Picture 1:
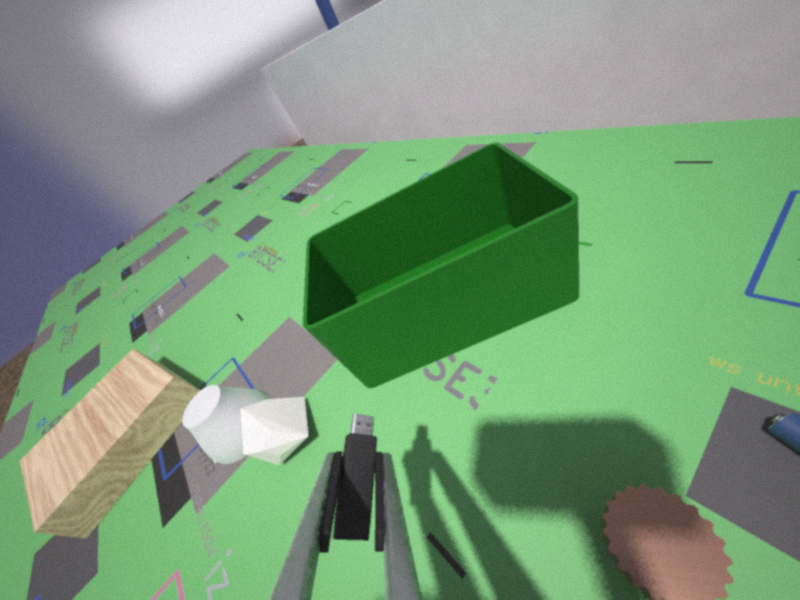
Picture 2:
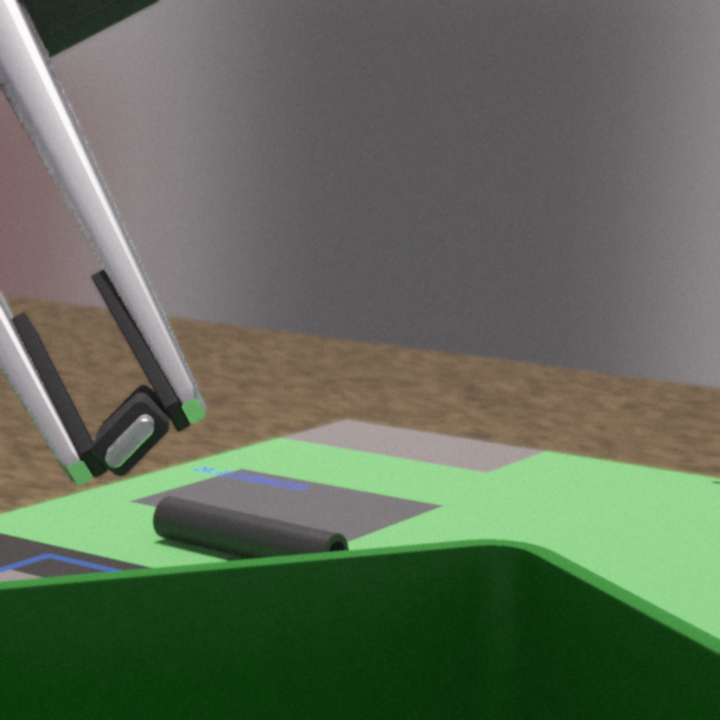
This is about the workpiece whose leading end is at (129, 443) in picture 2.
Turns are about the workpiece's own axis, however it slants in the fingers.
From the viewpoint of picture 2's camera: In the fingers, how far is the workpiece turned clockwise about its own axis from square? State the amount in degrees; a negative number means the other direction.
-17

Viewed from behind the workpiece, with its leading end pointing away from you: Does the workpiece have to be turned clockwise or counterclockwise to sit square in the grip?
Counterclockwise

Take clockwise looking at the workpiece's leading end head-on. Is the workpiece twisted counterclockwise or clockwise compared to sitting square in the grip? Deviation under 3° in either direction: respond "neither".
Counterclockwise

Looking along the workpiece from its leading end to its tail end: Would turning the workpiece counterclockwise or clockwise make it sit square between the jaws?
Clockwise
